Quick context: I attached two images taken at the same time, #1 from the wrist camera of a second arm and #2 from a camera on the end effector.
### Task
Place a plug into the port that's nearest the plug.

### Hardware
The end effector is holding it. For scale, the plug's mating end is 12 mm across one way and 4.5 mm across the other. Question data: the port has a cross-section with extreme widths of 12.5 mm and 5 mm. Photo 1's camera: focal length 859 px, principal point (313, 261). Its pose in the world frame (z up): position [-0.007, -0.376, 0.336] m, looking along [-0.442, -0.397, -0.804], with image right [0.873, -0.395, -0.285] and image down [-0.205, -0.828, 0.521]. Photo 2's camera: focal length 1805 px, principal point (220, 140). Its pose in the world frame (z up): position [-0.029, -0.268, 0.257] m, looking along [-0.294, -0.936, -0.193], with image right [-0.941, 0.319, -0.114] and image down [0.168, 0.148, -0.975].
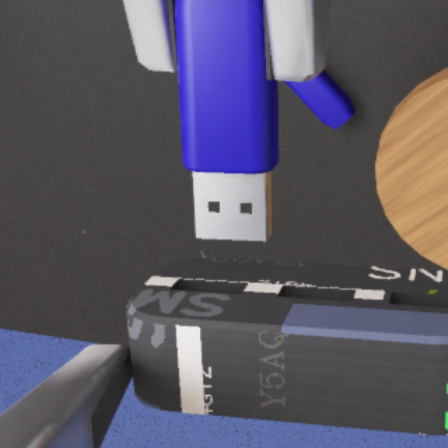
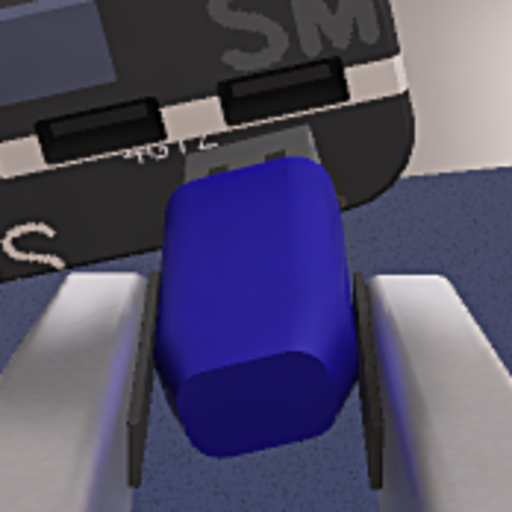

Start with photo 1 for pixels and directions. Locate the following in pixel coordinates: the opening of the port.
(209, 286)

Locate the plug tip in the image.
(234, 236)

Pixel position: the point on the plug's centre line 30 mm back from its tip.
(228, 52)

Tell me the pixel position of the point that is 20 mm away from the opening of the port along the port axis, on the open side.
(203, 169)

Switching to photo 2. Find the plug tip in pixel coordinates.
(252, 159)

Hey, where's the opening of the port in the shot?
(283, 91)

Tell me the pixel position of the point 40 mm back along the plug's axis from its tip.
(257, 383)

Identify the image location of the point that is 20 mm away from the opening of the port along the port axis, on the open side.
(289, 176)

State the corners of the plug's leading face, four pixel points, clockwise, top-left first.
(184, 154), (308, 122), (320, 165), (197, 196)

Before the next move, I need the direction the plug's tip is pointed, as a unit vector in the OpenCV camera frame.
[0.01, -0.40, 0.92]

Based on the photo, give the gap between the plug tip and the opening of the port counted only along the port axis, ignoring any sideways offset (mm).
8 mm

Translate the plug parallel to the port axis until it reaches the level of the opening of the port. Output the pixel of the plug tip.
(251, 127)

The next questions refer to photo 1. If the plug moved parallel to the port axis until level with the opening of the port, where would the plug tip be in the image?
(236, 281)

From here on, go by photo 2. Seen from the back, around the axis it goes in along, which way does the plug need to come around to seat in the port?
Clockwise

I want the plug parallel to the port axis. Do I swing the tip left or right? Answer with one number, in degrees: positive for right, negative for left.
0

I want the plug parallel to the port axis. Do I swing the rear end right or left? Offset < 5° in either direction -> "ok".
ok

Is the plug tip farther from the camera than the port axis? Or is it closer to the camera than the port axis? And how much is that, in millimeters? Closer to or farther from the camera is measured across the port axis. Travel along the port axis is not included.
Farther, 4 mm

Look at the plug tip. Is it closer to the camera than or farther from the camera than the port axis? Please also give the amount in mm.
Farther, 4 mm

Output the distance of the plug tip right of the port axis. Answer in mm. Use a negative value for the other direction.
-3

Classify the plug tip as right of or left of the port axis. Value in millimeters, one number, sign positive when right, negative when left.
-3

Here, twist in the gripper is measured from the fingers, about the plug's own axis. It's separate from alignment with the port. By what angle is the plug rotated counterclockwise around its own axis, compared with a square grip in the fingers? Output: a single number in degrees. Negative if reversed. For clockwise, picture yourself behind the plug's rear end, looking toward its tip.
16

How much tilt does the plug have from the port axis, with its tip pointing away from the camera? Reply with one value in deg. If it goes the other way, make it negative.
-1

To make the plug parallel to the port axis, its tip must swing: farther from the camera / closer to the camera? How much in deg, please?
Farther, 1°

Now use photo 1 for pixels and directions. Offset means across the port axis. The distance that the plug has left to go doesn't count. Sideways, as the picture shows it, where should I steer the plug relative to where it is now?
Further left

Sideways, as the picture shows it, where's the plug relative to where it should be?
Too far right

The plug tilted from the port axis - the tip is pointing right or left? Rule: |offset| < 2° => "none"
none
